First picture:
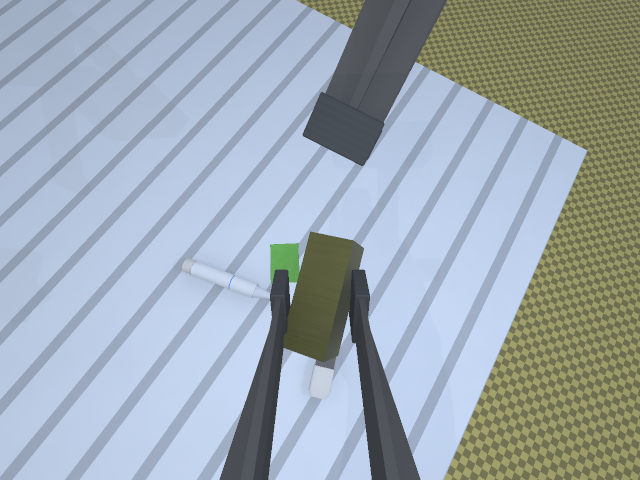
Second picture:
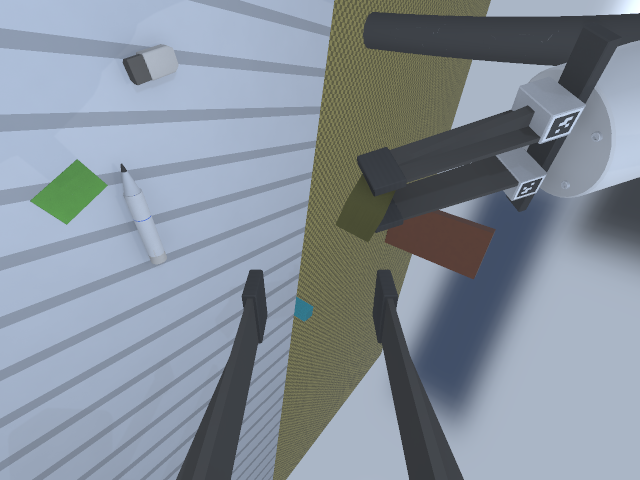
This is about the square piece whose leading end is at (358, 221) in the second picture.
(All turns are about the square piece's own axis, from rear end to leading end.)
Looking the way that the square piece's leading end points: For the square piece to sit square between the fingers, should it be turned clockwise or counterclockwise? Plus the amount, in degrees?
clockwise, 21 deg

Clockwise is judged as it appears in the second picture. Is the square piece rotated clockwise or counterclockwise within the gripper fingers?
clockwise

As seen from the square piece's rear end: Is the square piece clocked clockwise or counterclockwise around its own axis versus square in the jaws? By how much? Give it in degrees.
counterclockwise, 21 deg
